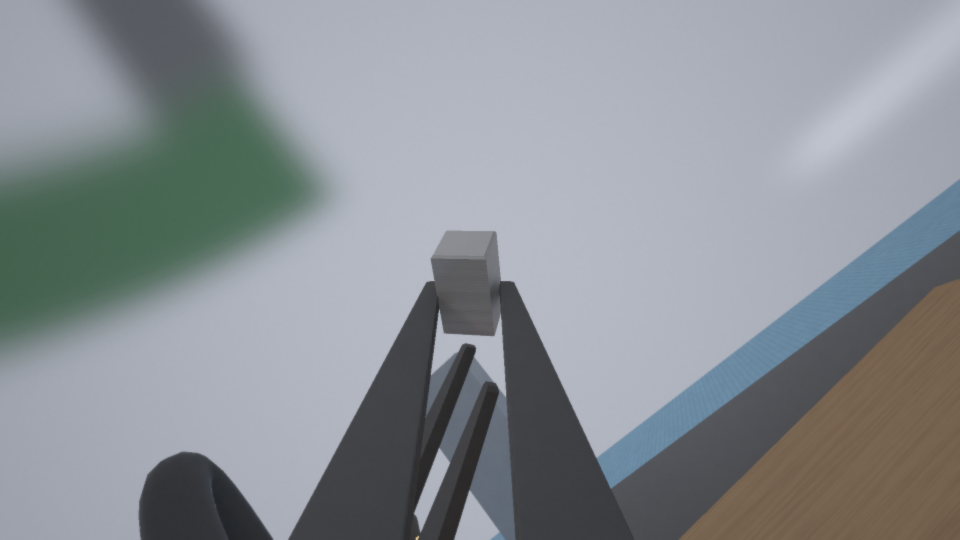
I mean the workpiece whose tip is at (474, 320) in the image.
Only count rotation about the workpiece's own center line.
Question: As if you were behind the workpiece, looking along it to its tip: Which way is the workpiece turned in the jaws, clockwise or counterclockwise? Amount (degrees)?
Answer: 12 degrees clockwise
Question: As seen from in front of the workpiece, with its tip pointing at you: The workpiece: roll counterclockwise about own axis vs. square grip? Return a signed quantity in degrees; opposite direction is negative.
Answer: 12
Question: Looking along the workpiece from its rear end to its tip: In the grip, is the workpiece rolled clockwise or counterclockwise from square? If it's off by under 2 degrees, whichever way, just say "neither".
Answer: clockwise
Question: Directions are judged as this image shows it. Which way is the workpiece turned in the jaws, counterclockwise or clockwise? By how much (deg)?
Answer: 12 degrees clockwise
